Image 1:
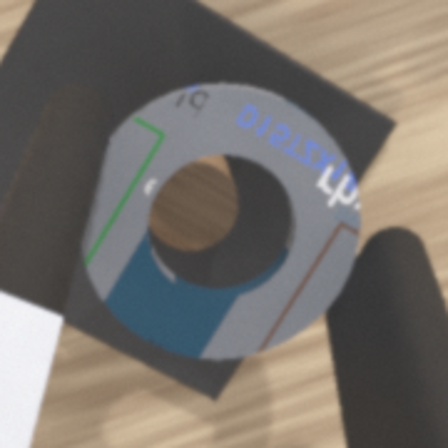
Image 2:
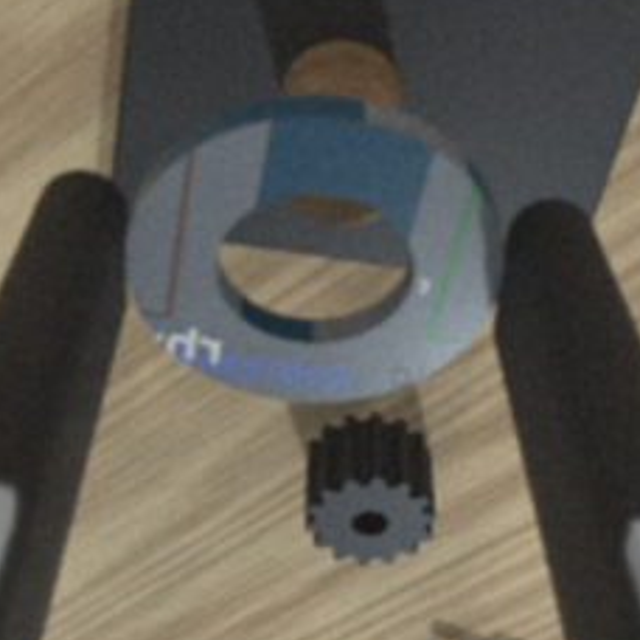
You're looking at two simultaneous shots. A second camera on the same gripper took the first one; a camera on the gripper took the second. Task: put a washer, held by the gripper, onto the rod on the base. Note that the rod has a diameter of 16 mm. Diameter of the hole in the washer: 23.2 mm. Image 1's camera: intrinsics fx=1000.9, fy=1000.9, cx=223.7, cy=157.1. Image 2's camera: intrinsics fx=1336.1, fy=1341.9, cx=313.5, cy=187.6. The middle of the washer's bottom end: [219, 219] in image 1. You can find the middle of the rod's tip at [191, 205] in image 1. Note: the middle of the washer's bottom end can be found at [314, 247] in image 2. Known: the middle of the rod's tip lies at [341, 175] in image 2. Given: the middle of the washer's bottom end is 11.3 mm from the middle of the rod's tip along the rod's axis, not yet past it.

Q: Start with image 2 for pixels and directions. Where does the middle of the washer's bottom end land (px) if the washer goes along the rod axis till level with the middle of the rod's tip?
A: [315, 190]
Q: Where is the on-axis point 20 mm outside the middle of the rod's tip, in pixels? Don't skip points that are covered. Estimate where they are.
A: [342, 278]
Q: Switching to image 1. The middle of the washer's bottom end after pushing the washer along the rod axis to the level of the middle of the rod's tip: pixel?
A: [214, 199]
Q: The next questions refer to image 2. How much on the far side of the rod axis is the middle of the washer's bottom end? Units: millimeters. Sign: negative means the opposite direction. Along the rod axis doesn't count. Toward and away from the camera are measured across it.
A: 2
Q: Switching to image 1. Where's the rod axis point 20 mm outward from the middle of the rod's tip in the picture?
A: [198, 244]
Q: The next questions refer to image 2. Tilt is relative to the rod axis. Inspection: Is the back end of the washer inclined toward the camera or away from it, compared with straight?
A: The back end is inclined 2° away from the camera.
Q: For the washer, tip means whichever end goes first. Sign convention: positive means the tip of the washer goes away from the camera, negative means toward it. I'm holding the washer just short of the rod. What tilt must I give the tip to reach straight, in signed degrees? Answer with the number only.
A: 2
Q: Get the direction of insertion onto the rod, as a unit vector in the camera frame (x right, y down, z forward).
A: [0.01, -0.58, 0.81]
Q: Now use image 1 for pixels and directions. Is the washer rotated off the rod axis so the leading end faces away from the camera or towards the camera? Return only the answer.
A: away
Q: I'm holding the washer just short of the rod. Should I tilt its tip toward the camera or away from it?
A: Toward the camera.
